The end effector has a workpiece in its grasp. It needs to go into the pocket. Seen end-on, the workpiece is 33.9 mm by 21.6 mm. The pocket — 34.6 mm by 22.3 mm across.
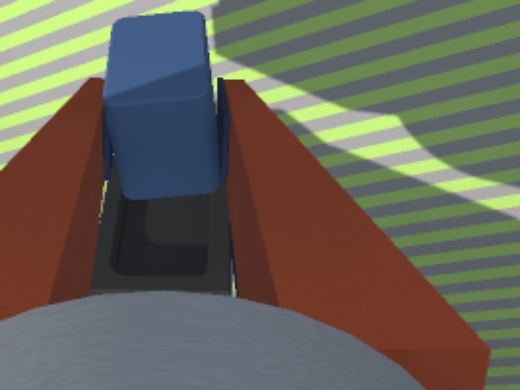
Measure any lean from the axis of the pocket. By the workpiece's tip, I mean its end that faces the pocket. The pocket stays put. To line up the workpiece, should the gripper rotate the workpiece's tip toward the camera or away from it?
Rotate the tip 2° away from the camera.
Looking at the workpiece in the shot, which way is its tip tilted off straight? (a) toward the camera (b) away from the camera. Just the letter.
a
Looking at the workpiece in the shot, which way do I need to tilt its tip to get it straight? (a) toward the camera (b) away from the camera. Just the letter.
b
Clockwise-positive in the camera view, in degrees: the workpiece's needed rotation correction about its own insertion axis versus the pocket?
4°
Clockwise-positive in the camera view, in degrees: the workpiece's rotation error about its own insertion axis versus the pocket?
-4°
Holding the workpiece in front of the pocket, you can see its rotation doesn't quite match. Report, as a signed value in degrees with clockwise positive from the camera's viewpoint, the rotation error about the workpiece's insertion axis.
-4 degrees
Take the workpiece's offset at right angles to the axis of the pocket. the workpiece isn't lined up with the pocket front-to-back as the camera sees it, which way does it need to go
back, away from the camera
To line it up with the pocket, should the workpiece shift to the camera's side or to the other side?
the other side
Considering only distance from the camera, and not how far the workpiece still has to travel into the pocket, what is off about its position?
It is too close to the camera
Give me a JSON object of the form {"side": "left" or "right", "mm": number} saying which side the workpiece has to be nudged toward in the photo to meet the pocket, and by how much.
{"side": "left", "mm": 3.2}
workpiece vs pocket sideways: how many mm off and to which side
3.2 mm, right
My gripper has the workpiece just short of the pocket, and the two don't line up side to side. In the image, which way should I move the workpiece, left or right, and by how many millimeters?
Left, 3.2 mm
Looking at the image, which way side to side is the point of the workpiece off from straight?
Right
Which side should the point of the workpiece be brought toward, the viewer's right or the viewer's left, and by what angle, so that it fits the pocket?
The viewer's left, 3°
